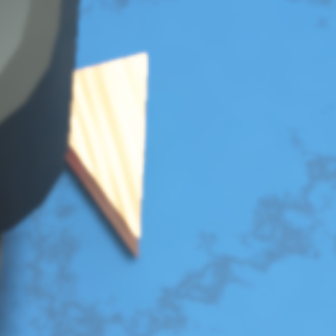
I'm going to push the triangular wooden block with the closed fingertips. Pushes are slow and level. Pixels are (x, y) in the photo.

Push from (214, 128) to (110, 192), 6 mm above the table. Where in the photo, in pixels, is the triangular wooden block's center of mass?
(104, 135)

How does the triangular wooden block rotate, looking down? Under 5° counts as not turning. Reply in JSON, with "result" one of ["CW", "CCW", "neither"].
{"result": "CW"}
